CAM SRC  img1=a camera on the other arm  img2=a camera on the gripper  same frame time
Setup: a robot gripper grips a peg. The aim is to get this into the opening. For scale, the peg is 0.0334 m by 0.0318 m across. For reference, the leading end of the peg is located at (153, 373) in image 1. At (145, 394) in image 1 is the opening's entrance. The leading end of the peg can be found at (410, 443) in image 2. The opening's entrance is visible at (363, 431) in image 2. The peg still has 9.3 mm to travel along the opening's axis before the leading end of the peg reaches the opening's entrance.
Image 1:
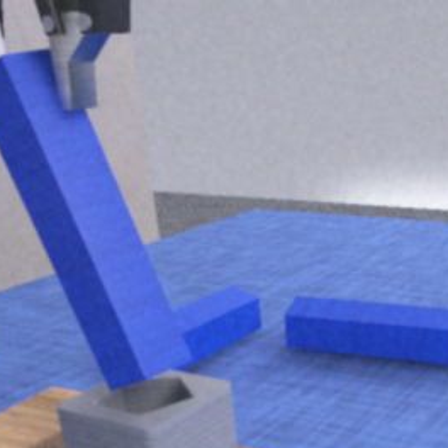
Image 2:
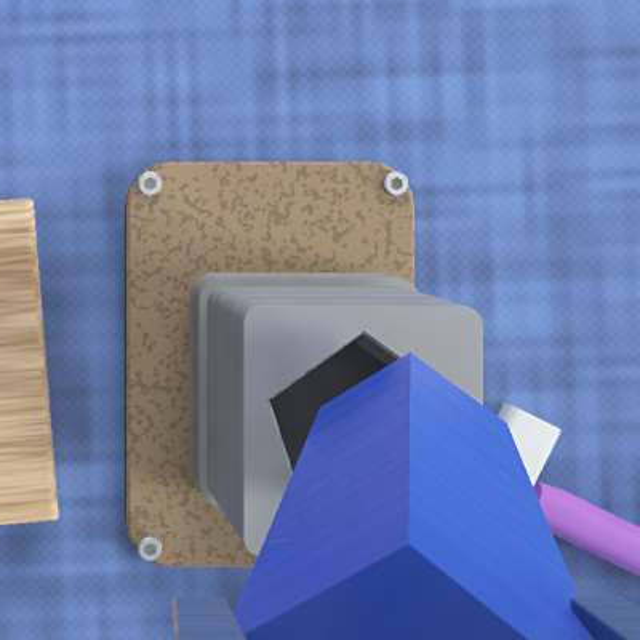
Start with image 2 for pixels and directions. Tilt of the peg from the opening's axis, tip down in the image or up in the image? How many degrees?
down, 1°
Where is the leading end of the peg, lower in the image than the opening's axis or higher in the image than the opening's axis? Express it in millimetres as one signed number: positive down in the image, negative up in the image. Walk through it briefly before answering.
Tip at (410, 443), opening at (363, 431)
Gap along the axis ≈ 9.3 mm
Pushed straight in, it lands at (391, 430)
Its miss has a component of 1.1 px up in the image
Scale that way ≈ 4.94 px/mm
Offset = 1.1 / 4.94 = 0.2 mm
Final answer: -0.2
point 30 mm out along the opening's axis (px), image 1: (133, 319)
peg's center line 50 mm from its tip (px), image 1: (97, 246)
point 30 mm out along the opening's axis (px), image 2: (427, 477)
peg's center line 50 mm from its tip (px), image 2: (410, 523)
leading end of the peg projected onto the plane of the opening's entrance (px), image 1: (157, 396)
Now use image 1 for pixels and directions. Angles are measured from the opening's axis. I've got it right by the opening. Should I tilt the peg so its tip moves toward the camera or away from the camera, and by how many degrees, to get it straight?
Tip away from the camera, 17°
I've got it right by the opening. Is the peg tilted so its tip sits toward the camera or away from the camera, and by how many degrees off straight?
Tip toward the camera, 17°
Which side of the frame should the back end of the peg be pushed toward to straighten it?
Right
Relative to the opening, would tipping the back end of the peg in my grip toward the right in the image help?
Yes
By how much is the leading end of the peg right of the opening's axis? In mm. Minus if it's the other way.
4.2
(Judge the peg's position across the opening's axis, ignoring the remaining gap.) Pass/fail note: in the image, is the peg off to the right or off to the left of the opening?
Off to the right
